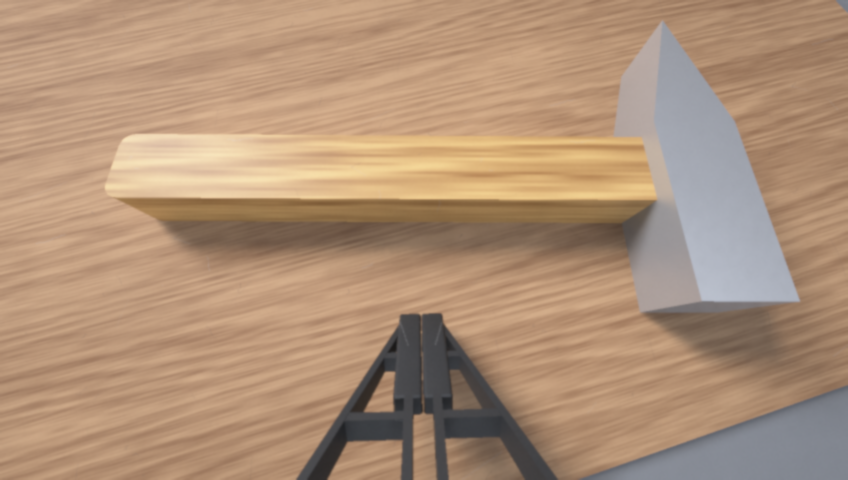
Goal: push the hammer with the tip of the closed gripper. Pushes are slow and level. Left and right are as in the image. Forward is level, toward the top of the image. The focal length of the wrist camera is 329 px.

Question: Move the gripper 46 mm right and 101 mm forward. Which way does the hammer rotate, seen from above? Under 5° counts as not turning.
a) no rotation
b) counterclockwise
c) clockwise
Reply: c
